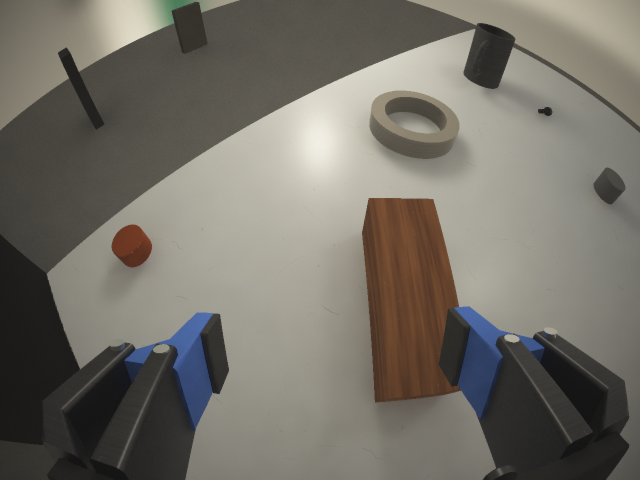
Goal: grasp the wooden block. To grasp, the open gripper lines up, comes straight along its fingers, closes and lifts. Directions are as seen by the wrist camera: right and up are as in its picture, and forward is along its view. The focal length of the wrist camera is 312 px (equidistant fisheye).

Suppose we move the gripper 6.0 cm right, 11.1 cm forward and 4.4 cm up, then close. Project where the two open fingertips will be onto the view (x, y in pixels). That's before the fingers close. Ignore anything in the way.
(358, 229) and (461, 228)

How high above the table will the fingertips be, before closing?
5.1 cm

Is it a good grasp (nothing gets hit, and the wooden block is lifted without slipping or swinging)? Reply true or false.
true

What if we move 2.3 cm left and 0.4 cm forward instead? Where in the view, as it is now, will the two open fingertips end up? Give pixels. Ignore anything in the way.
(171, 335) and (379, 338)

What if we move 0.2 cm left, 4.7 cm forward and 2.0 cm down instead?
(250, 350) and (402, 347)

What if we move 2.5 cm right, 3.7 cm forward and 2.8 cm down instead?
(301, 374) and (456, 364)

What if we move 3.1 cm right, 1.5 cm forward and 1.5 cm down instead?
(313, 368) and (489, 353)

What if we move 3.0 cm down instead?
(231, 414) and (434, 407)

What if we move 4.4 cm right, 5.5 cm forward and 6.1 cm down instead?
(337, 412) and (465, 398)

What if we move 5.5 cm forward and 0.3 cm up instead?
(255, 304) and (404, 301)

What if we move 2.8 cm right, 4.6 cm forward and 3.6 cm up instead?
(309, 241) and (461, 239)
